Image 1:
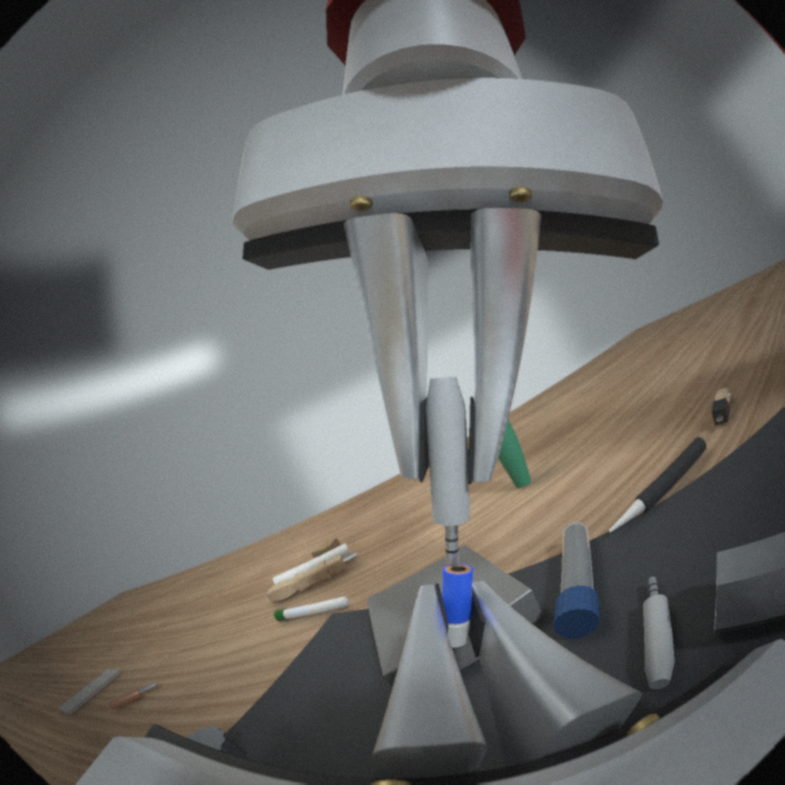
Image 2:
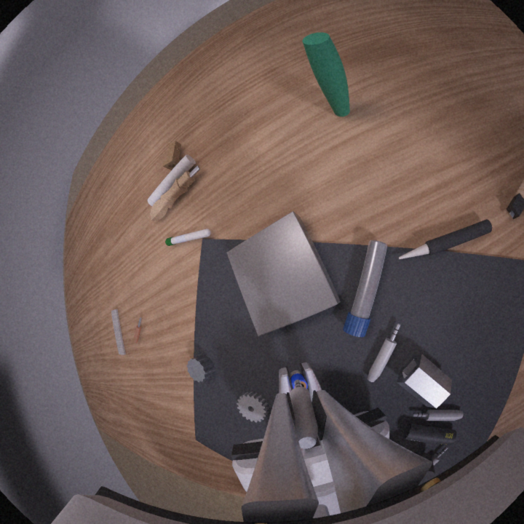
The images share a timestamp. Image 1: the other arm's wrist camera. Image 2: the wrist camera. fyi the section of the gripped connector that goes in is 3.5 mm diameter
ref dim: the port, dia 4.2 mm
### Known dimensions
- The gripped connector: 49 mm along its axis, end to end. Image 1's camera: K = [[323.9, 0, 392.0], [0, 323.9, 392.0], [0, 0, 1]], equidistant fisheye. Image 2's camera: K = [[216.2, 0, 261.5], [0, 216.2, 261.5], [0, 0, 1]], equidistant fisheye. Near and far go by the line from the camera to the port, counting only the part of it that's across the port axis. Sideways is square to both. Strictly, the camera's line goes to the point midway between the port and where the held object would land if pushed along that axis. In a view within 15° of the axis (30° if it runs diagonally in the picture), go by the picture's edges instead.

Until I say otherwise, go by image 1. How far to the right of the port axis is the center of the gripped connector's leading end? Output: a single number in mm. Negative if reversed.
-2
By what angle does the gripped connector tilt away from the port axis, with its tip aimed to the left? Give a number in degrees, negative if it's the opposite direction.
-3
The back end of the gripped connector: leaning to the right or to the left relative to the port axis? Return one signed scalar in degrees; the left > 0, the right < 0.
3
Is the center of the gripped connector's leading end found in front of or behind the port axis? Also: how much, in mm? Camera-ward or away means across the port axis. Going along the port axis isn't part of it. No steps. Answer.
3 mm behind
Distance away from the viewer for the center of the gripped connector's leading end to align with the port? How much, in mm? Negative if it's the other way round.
-3
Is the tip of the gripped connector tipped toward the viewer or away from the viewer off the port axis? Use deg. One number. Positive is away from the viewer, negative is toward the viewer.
11
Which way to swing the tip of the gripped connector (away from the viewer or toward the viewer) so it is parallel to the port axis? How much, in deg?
11° toward
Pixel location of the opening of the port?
[458, 569]
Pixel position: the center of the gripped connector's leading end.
[452, 563]
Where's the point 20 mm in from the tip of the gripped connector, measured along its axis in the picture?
[450, 495]
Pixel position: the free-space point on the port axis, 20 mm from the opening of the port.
[460, 495]
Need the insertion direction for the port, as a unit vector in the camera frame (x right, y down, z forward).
[0.00, 0.99, -0.15]
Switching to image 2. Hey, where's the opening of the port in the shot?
[300, 386]
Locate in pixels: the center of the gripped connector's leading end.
[297, 381]
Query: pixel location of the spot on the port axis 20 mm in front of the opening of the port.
[306, 399]
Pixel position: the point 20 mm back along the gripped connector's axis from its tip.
[300, 401]
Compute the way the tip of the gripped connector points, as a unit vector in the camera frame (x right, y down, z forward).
[0.08, 0.06, 0.99]
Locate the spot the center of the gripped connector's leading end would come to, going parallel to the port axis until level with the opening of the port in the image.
[297, 381]
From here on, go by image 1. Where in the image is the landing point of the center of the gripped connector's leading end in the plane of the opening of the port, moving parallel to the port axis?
[452, 564]
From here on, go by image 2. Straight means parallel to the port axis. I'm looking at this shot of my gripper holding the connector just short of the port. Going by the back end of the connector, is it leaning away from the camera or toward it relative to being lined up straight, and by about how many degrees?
Away from the camera, 9°
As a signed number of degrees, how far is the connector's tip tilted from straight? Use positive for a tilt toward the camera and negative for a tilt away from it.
+9°
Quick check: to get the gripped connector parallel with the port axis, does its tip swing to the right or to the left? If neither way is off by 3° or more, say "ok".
left
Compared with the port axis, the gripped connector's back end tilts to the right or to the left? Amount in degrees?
6° left
